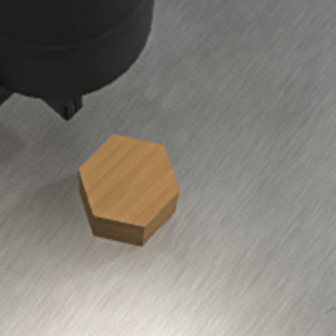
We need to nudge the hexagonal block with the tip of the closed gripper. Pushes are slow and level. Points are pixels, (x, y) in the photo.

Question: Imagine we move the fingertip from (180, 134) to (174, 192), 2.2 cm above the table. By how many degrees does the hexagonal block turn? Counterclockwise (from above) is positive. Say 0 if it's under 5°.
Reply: -34
